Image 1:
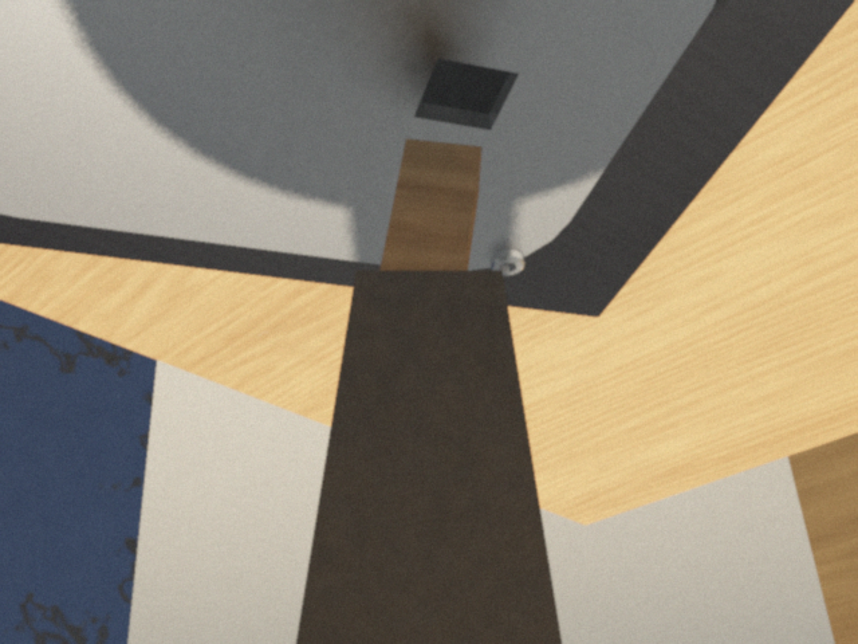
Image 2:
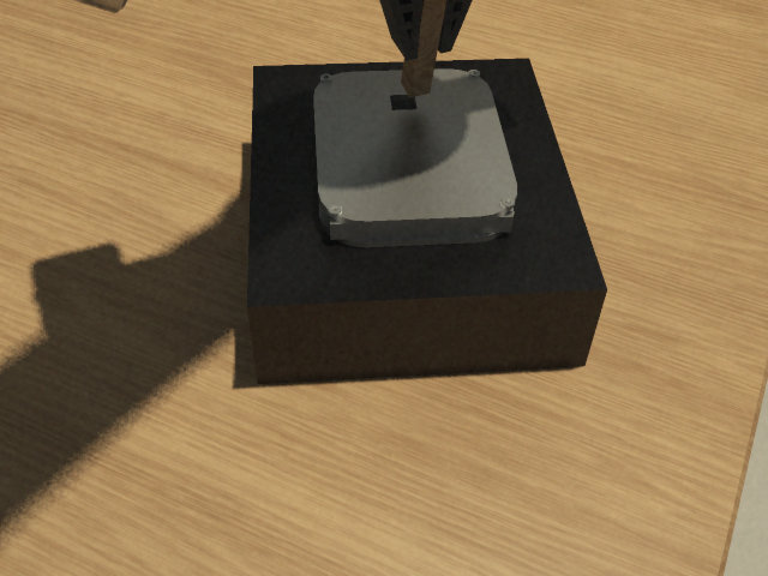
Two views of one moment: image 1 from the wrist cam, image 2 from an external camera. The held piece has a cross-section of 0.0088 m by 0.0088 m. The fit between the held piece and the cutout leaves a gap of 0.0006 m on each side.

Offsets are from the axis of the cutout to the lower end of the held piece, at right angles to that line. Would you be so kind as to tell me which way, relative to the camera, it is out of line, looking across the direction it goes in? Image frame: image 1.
Away from the camera
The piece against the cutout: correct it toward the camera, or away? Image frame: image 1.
toward the camera
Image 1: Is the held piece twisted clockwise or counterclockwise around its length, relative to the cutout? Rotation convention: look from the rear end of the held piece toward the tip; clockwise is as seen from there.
counterclockwise
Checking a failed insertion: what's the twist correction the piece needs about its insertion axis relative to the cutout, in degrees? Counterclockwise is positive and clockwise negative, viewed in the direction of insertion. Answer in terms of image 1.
-17°
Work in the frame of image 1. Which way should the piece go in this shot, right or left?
It should go right.
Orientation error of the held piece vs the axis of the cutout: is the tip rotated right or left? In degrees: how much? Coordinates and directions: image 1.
right, 11°
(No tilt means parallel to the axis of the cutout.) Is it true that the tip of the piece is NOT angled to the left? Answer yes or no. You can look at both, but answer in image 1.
yes
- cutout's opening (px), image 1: [465, 95]
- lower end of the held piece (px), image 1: [443, 166]
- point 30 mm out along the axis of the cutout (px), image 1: [484, 308]
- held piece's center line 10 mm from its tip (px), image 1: [432, 233]
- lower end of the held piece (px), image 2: [415, 88]
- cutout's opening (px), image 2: [403, 102]
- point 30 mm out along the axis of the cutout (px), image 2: [406, 35]
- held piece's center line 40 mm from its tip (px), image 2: [428, 6]
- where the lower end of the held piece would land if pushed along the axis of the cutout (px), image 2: [414, 104]
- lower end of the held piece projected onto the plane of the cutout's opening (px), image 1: [440, 116]
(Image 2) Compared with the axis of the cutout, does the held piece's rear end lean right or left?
right
